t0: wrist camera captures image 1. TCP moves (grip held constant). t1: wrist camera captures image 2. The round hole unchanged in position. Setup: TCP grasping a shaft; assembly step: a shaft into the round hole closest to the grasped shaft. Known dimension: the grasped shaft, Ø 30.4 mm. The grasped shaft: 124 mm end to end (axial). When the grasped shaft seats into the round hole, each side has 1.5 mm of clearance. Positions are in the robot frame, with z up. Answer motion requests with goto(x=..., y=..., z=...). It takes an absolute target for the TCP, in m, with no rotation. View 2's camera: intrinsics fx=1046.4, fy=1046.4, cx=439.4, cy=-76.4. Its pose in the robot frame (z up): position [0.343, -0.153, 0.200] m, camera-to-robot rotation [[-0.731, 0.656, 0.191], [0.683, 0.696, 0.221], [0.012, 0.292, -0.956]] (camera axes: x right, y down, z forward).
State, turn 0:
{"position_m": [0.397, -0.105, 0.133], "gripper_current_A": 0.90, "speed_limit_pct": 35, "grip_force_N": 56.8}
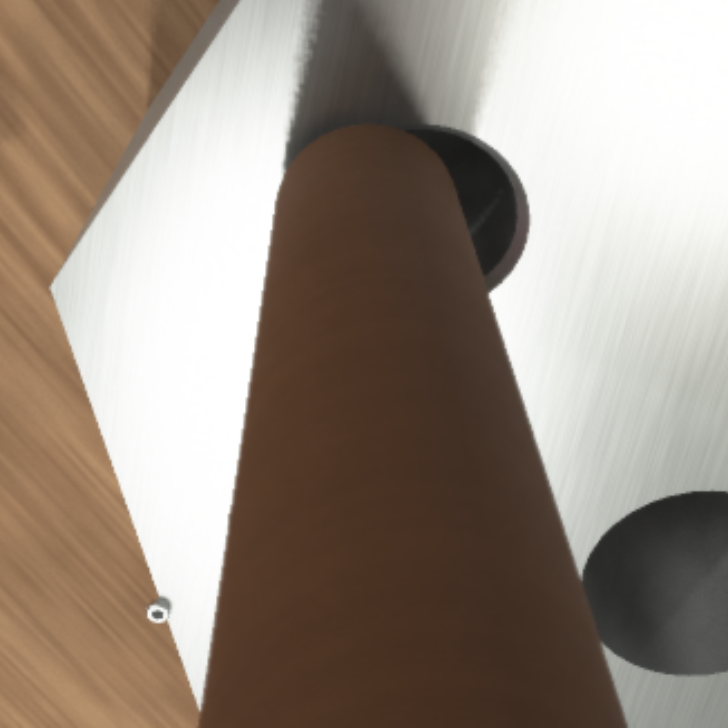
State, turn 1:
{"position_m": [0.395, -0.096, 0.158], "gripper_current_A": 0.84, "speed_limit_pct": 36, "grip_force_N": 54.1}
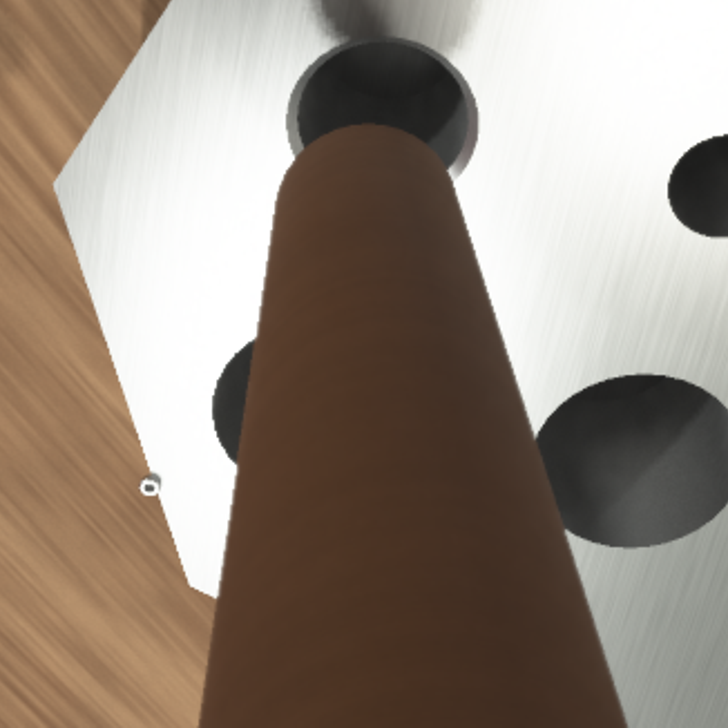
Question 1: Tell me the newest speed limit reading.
36%
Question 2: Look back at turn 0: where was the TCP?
[0.397, -0.105, 0.133]
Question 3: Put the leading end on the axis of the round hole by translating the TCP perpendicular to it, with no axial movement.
goto(x=0.394, y=-0.095, z=0.158)
